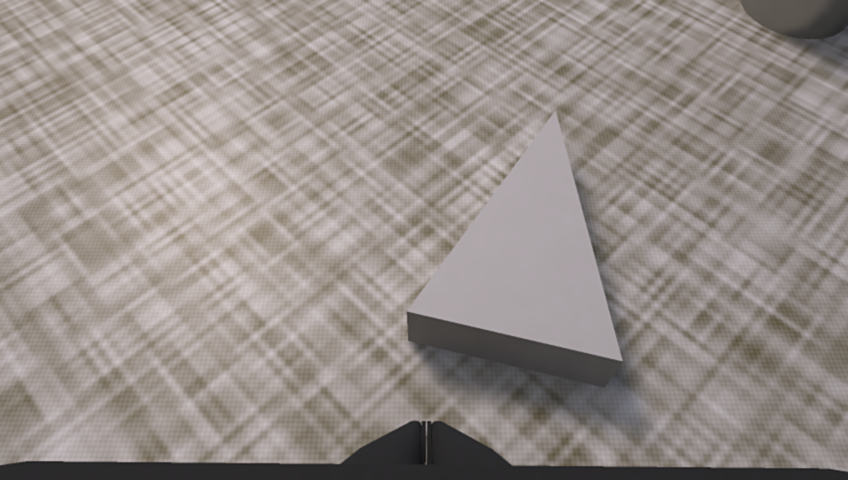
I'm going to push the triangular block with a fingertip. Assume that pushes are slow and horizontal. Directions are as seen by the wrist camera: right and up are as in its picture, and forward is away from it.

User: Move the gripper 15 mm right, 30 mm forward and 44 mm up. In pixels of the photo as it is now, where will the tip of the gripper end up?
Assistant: (477, 268)

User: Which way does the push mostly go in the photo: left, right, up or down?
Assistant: up

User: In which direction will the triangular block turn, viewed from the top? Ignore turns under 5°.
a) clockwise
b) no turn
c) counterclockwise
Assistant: a

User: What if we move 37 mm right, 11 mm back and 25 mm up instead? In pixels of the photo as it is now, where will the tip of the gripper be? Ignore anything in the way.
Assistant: (586, 361)

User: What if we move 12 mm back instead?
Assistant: (426, 471)
